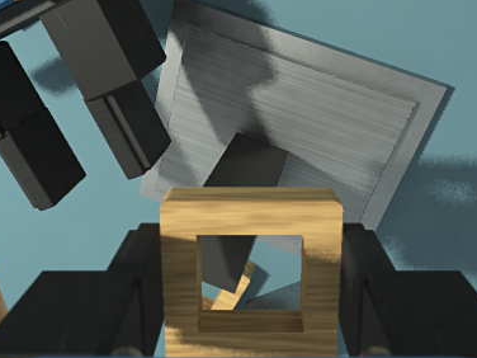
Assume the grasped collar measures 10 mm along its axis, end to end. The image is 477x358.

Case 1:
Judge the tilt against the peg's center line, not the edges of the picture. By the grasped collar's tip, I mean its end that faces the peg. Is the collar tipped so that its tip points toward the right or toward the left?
Its tip points toward the left.
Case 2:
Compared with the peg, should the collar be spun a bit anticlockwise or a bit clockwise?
clockwise
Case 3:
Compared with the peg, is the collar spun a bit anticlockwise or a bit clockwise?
anticlockwise
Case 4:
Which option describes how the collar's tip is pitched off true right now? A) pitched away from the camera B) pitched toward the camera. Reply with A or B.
A
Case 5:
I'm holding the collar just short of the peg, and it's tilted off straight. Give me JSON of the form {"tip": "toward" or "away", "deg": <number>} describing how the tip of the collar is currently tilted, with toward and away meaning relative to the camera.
{"tip": "away", "deg": 18}
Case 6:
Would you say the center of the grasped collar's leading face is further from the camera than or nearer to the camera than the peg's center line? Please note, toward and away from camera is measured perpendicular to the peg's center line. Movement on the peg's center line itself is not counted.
Nearer
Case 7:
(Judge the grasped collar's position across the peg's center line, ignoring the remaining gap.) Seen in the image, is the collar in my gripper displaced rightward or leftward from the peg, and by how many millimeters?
Rightward, 11.6 mm
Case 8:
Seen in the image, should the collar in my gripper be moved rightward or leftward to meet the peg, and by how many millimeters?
Leftward, 11.6 mm
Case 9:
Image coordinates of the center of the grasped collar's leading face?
(251, 264)
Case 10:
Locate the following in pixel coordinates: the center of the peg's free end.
(209, 256)
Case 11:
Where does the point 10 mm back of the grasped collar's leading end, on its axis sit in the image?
(251, 284)
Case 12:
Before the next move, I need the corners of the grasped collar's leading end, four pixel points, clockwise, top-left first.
(166, 187), (336, 187), (330, 337), (172, 337)
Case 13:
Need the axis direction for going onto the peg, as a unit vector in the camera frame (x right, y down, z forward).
[0.25, -0.45, 0.86]
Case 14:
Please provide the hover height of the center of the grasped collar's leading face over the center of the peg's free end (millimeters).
11.7 mm
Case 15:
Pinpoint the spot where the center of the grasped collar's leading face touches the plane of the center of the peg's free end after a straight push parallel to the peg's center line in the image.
(261, 237)
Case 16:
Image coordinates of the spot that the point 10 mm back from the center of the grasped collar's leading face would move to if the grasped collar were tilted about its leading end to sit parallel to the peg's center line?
(241, 291)
